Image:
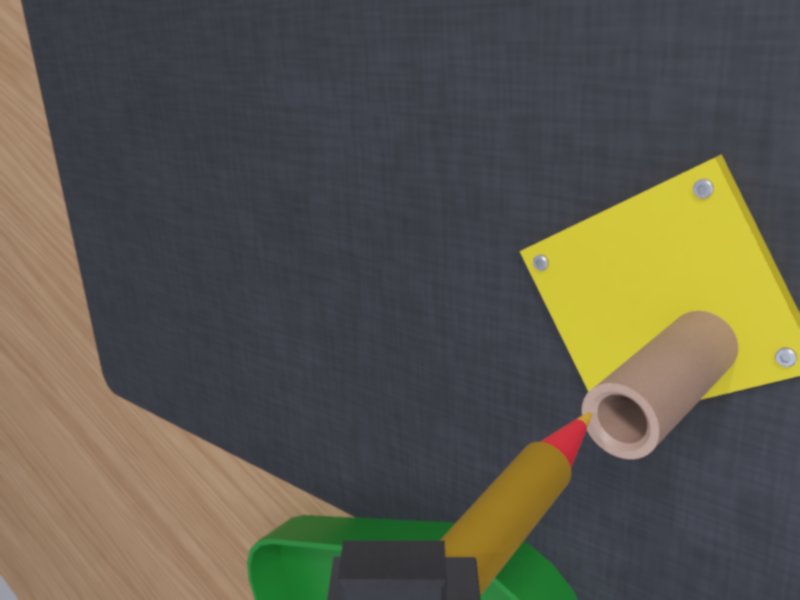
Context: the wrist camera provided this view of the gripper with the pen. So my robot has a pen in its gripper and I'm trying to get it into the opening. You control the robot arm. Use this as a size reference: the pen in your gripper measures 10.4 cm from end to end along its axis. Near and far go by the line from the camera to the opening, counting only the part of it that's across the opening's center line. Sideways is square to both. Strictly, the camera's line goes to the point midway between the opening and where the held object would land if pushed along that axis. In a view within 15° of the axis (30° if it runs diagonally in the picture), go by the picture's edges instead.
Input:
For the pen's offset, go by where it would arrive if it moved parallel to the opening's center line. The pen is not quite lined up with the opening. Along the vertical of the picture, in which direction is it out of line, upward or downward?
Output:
Upward

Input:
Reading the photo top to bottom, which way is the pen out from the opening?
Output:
Toward the top

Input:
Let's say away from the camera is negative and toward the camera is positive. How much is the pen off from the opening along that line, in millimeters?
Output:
-3 mm

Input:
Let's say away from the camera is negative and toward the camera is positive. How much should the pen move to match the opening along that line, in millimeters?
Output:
+3 mm

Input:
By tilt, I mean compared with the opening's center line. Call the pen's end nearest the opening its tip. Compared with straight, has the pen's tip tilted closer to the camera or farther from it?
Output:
Farther from the camera.

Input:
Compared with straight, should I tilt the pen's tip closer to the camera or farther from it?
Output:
Closer to the camera.

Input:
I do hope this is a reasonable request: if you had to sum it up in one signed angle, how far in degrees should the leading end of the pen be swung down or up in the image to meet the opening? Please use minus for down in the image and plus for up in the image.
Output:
-5°
